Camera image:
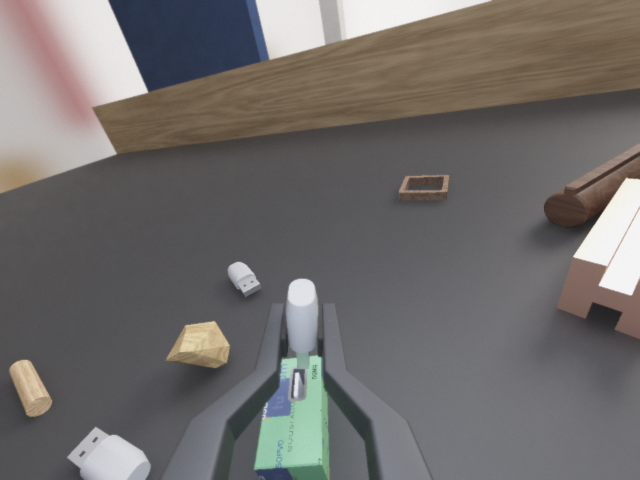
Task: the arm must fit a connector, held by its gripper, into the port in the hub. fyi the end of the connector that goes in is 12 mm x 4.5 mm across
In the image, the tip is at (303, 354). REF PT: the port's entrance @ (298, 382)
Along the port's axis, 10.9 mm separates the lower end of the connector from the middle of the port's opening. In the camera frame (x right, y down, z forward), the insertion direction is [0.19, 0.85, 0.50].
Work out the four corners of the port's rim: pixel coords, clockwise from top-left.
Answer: (293, 368), (305, 367), (303, 397), (290, 398)

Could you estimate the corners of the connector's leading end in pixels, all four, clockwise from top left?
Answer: (298, 341), (309, 341), (309, 369), (297, 369)

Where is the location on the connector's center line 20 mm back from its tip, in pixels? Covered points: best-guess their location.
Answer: (302, 321)

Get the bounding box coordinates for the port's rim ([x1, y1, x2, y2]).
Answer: [290, 367, 305, 398]

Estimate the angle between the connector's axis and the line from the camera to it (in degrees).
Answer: 33

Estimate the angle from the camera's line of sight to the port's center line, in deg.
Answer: 35

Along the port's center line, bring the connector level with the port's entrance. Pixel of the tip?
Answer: (309, 371)

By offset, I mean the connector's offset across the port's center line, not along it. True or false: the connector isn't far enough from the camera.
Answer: False

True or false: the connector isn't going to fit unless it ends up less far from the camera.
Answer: True

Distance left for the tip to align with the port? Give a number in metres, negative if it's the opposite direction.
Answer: 0.0056

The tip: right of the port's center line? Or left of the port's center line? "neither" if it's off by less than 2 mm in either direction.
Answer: Right

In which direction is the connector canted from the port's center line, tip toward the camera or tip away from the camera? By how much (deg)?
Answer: 8 degrees away

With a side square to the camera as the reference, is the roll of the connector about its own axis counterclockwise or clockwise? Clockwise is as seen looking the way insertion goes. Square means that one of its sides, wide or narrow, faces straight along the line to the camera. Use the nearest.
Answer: Clockwise

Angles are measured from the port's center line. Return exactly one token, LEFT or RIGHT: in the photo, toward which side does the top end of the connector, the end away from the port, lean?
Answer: RIGHT

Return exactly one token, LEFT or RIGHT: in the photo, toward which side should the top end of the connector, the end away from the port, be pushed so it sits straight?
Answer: LEFT
